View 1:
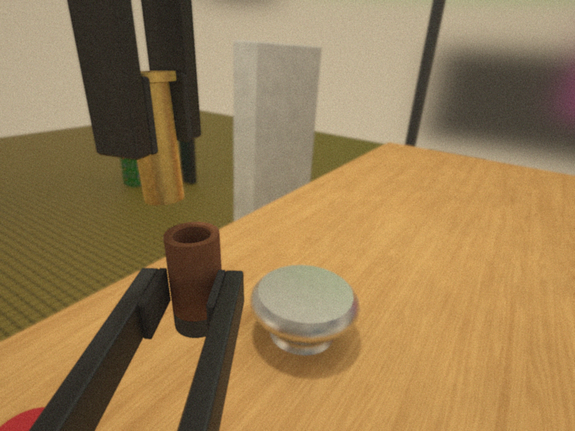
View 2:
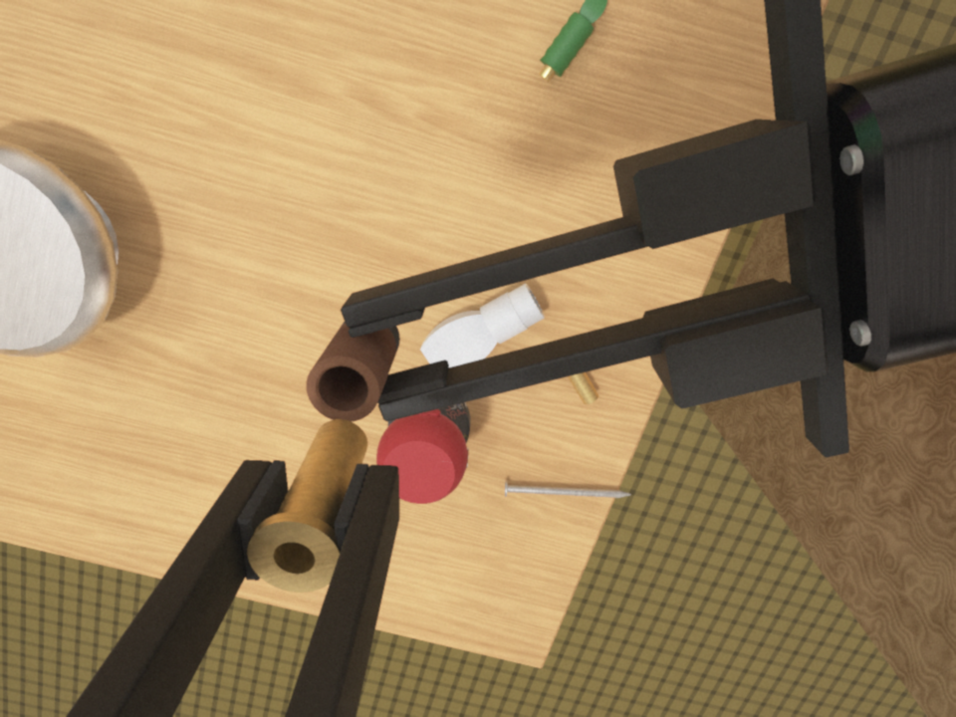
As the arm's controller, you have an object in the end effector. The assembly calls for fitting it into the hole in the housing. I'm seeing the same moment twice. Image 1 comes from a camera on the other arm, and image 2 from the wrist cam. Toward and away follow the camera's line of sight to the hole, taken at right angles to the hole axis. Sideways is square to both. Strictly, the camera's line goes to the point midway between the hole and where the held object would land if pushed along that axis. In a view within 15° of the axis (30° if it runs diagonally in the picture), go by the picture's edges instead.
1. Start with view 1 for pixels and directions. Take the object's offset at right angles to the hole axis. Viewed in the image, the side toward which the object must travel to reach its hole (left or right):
Right

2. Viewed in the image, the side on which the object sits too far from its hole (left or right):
Left

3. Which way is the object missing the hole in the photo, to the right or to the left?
It's missing it to the left.

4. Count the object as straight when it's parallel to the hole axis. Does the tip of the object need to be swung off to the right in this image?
No.

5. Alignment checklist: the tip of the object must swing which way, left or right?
left

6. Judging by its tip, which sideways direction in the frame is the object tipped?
Right

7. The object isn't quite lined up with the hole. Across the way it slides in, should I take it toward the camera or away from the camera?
toward

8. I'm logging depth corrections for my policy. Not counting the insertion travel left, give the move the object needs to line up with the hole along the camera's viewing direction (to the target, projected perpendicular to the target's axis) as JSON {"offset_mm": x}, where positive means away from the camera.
{"offset_mm": -2.2}

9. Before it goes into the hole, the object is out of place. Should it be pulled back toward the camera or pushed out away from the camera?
Pulled back
